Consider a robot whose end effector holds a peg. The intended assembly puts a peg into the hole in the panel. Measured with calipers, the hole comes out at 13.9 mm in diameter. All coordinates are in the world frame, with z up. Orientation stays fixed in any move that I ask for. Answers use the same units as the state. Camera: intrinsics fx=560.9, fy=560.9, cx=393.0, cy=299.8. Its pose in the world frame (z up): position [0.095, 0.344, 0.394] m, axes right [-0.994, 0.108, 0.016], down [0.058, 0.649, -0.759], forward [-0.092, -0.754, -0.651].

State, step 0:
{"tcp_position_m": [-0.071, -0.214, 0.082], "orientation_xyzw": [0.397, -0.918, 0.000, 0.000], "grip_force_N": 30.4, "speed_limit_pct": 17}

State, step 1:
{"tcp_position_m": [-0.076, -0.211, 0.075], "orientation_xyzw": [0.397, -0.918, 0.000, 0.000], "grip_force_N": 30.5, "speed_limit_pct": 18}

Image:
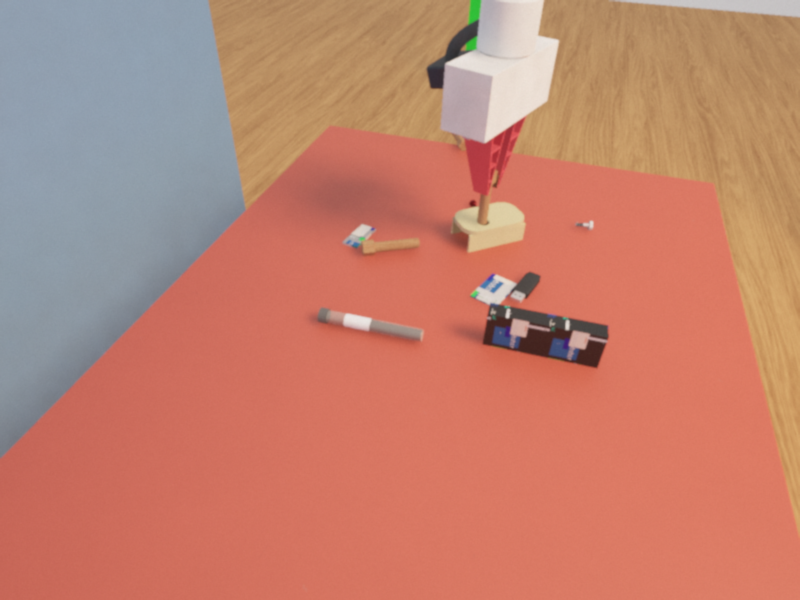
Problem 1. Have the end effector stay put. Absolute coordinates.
[-0.076, -0.211, 0.075]
